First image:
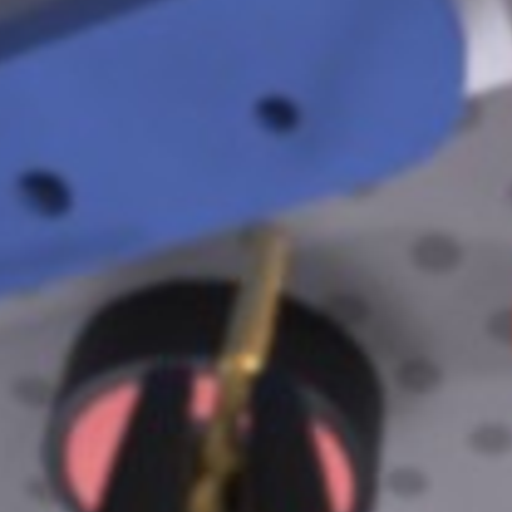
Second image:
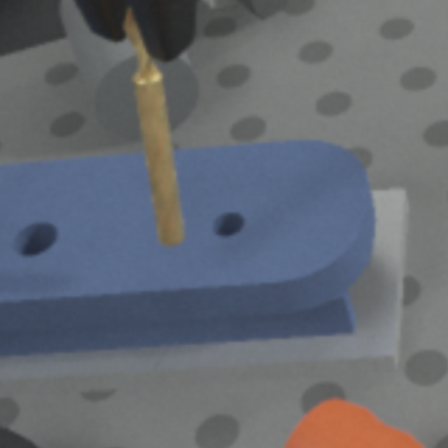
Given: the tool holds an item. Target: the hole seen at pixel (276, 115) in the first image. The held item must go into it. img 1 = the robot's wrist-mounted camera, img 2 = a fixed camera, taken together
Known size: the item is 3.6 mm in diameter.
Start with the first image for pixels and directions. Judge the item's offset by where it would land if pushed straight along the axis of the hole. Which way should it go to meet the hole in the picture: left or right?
Left
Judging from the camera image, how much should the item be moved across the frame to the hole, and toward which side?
2 mm toward the left
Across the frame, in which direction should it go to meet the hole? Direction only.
left
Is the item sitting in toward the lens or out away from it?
out
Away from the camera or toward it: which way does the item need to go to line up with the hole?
toward
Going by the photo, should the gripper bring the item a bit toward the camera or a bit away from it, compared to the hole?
A bit toward the camera, 11 mm.
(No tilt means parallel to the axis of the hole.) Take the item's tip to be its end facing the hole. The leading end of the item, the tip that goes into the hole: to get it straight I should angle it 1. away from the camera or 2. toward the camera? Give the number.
2
